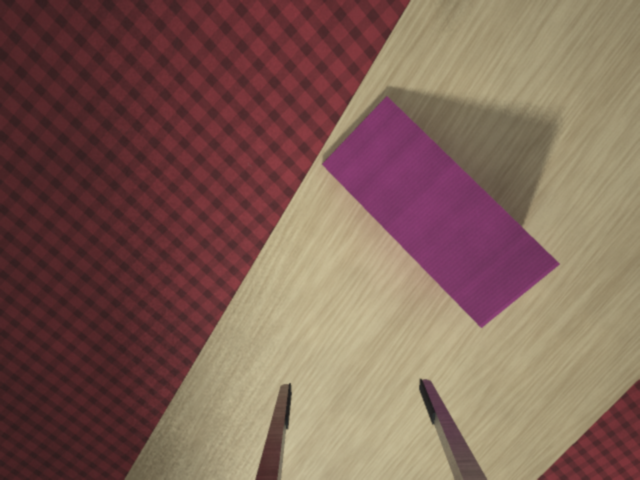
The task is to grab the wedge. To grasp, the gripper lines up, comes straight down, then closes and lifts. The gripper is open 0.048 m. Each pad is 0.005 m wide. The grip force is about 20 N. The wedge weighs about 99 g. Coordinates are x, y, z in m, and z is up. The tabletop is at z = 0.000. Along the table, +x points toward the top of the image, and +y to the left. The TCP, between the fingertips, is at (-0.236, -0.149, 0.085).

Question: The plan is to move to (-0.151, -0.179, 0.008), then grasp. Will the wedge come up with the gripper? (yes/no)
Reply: no

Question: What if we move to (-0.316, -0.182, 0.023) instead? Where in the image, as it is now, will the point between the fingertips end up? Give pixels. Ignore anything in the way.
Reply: (396, 430)

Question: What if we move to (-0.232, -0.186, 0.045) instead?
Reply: (426, 323)

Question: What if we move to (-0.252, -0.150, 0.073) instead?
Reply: (353, 399)
